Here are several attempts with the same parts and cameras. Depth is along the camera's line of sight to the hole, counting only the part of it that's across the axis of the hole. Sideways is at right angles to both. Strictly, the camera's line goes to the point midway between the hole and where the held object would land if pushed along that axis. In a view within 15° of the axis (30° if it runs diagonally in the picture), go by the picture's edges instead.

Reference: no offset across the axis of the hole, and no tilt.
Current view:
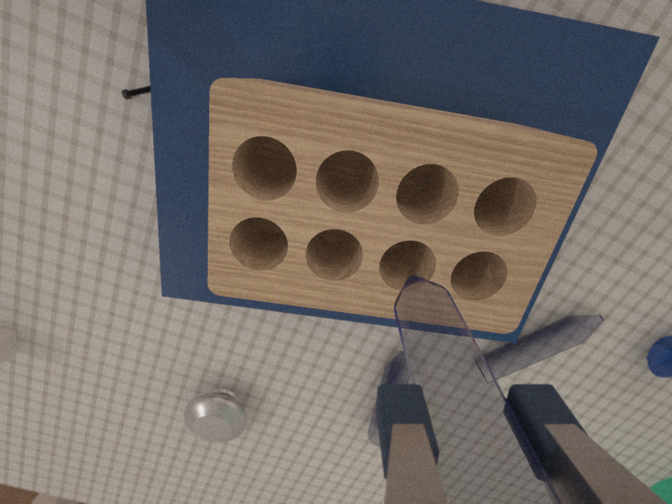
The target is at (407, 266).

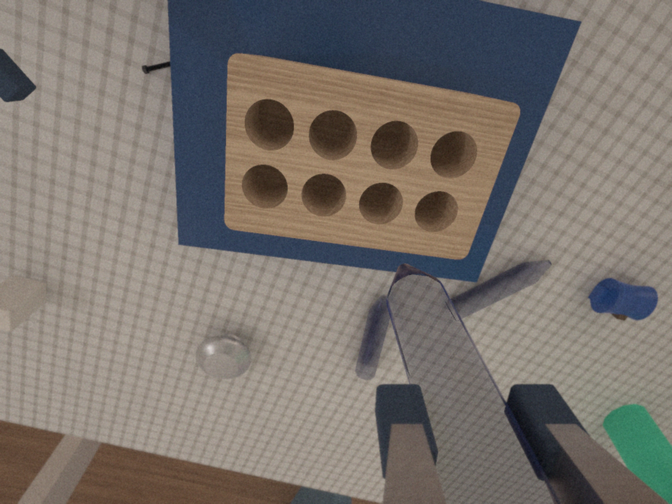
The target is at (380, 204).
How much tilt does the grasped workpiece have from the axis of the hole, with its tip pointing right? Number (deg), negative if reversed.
-1
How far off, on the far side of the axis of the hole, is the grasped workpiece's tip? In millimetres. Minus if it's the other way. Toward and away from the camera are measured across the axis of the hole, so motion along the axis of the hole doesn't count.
1.9
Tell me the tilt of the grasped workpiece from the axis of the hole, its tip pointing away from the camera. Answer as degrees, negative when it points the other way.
-3
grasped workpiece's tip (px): (403, 269)

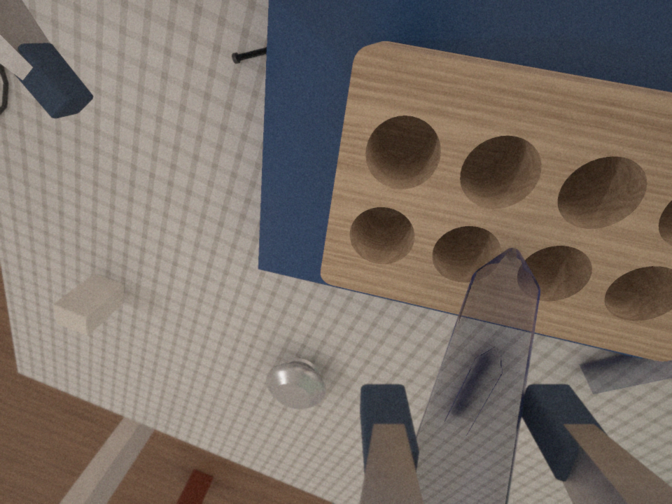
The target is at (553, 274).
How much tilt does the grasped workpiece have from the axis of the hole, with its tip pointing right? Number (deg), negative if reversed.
21
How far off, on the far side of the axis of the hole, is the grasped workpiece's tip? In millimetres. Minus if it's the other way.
-13.7
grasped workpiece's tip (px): (512, 253)

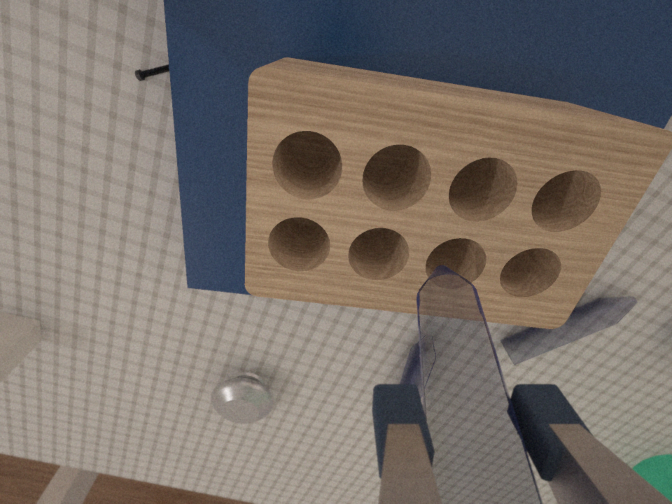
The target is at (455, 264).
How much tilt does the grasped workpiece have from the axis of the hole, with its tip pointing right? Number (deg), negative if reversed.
7
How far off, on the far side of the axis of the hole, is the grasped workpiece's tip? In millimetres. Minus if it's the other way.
-3.8
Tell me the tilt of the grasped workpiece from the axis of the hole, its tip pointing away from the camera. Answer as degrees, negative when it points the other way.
5
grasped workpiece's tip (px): (441, 270)

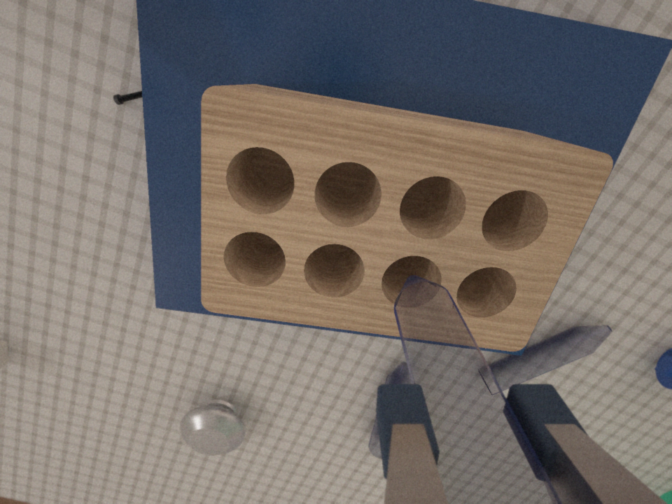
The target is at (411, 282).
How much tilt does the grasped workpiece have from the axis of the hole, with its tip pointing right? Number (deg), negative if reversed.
0
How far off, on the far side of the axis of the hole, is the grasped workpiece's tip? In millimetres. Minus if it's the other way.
-1.9
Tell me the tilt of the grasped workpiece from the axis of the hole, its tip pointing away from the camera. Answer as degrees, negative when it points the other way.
0
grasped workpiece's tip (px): (413, 280)

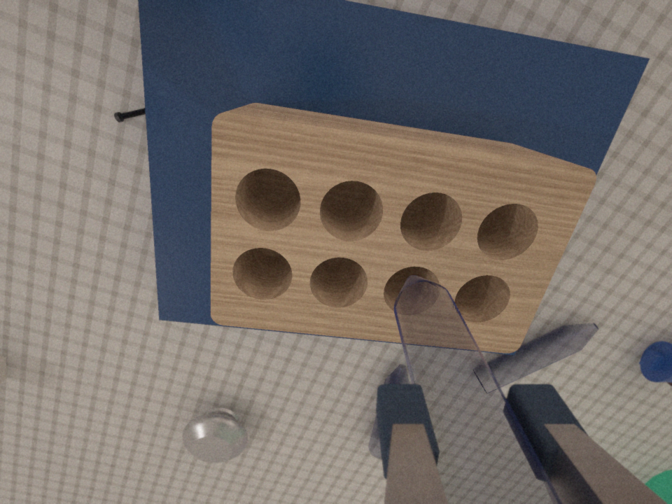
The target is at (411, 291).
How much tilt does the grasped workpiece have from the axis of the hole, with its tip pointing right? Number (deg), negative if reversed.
2
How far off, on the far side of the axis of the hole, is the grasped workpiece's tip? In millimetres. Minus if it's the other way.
-8.6
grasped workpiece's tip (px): (413, 280)

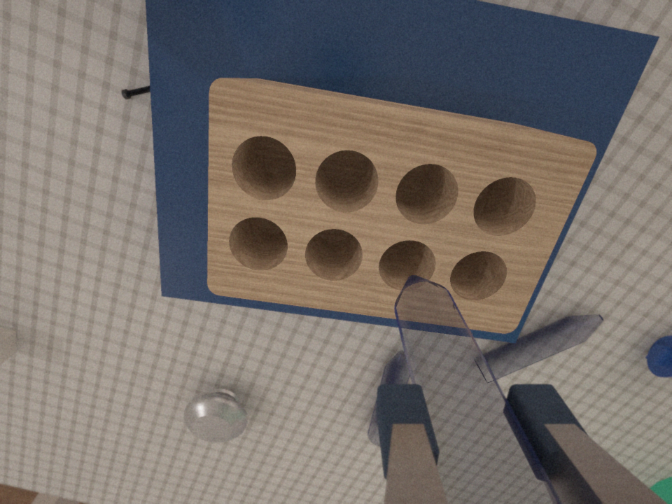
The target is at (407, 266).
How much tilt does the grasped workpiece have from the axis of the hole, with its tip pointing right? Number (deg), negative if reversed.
0
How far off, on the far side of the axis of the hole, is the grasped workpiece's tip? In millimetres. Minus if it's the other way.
0.2
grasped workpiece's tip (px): (413, 280)
